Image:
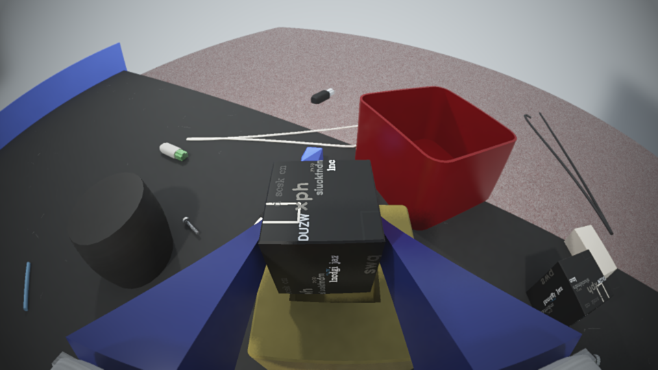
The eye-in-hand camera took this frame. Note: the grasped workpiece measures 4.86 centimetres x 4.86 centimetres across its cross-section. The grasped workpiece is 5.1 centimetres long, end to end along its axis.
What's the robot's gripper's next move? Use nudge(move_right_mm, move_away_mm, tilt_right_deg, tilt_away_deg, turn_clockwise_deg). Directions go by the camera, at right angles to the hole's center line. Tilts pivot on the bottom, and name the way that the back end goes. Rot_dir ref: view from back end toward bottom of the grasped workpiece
nudge(6.8, -1.1, 1, 2, 2)

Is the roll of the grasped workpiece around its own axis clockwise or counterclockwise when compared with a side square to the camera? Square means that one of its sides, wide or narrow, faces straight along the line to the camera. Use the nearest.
clockwise

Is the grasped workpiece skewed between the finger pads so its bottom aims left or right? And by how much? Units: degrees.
1 degree right
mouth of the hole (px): (335, 264)
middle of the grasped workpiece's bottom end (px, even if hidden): (324, 255)
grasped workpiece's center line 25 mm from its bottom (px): (323, 230)
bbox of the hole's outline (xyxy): [289, 229, 380, 302]
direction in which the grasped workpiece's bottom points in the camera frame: [0.01, 0.71, 0.70]
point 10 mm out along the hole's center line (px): (336, 255)
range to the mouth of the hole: 16.4 cm
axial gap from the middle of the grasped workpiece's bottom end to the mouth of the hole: 7.5 mm
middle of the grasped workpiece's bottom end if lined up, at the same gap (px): (335, 257)
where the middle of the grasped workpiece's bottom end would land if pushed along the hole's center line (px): (324, 262)
